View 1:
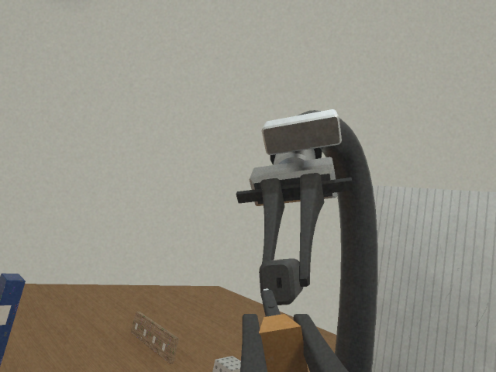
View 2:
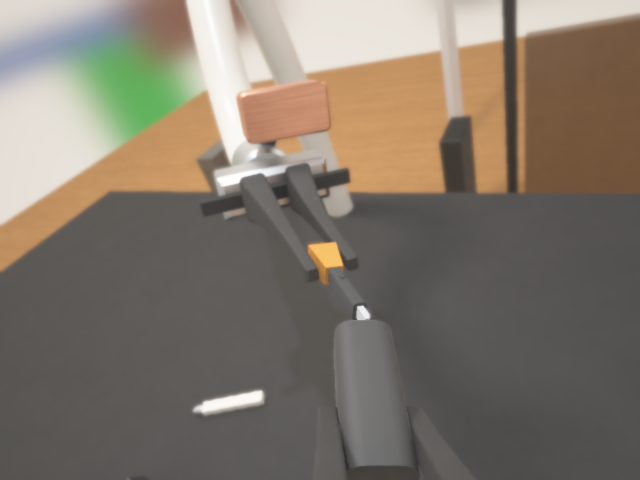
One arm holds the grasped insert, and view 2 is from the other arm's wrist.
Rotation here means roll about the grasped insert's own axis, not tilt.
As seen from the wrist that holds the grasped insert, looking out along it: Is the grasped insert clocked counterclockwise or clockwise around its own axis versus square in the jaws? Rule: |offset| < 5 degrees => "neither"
Counterclockwise
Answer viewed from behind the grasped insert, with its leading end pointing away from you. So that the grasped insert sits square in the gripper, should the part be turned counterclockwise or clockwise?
Clockwise
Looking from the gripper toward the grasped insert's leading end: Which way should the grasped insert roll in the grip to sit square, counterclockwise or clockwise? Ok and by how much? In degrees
9 degrees clockwise
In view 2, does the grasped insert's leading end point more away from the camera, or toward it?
Toward
